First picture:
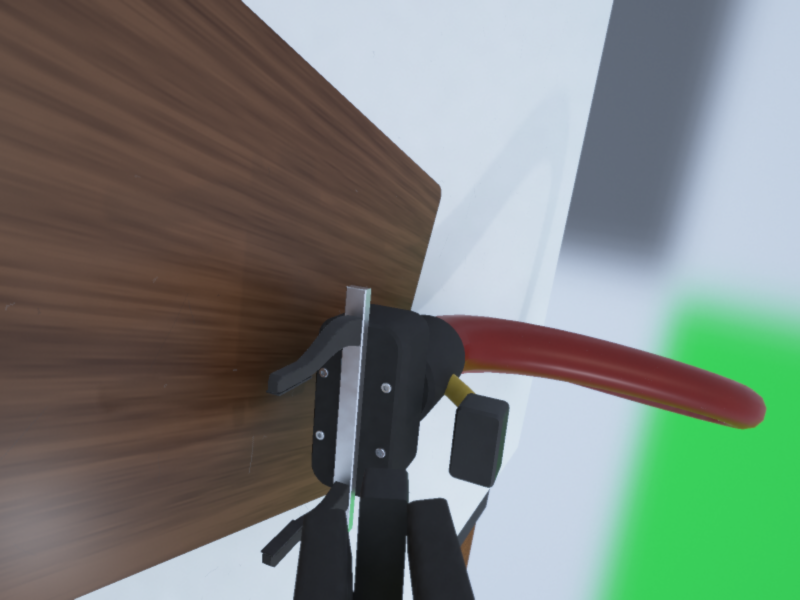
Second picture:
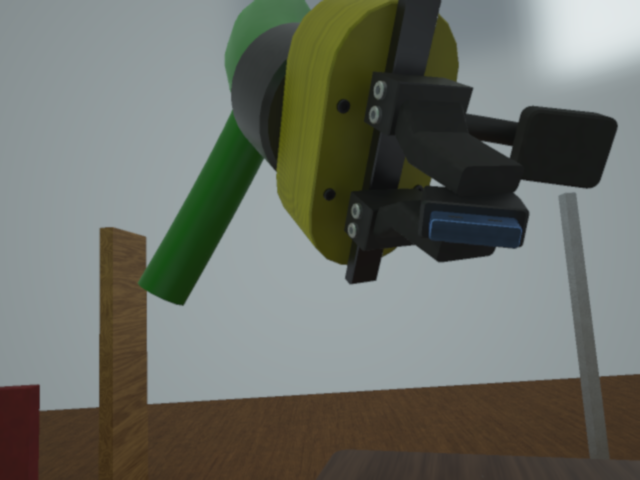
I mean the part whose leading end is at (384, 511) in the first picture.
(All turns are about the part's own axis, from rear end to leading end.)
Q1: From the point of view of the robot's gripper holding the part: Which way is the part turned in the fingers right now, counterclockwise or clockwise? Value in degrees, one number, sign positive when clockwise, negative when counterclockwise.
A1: 7.7
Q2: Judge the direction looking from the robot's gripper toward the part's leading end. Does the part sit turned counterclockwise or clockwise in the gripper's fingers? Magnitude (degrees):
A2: clockwise, 7.7 deg
